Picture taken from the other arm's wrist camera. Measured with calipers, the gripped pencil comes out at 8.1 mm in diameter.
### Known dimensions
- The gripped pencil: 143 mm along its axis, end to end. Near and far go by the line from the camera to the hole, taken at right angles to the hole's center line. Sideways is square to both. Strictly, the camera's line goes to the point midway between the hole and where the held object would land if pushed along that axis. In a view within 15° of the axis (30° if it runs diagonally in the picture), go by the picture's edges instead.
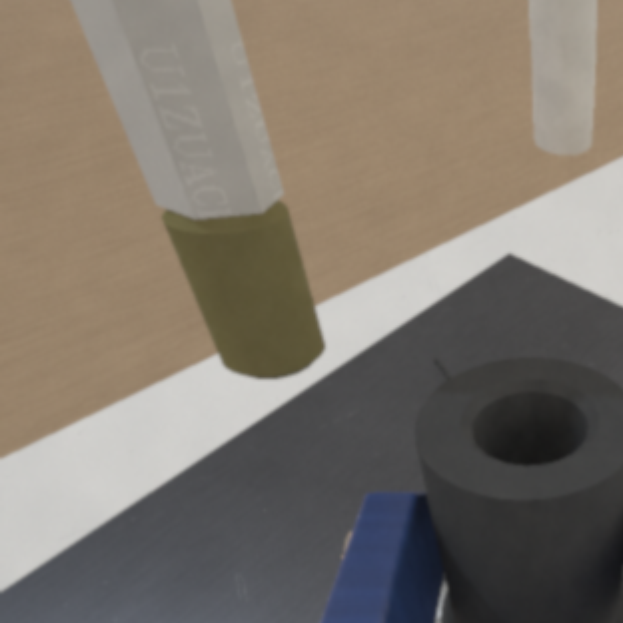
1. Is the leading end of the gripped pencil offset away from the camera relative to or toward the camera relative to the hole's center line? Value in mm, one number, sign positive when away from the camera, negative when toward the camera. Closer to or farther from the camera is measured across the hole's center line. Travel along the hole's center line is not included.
+14.6
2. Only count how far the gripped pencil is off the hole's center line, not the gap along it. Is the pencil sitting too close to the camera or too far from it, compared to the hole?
Too far
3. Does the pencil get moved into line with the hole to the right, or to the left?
right
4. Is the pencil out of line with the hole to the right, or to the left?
left
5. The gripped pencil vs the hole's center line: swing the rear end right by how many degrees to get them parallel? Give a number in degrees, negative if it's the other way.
-1
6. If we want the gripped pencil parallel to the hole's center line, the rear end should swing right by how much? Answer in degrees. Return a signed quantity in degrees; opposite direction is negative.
-1
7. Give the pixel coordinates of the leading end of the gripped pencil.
[278, 359]
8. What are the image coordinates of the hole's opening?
[530, 418]
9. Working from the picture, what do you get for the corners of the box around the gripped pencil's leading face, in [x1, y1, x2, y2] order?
[238, 341, 315, 379]
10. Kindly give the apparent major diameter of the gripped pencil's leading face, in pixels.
78 px
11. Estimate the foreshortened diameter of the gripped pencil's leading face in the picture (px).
36 px
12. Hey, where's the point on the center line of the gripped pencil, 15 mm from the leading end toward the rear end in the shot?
[219, 189]
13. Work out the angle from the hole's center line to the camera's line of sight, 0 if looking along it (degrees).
51°
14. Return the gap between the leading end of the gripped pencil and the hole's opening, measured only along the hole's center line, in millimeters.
0.2 mm
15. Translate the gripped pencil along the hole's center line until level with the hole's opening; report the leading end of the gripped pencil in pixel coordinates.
[278, 362]
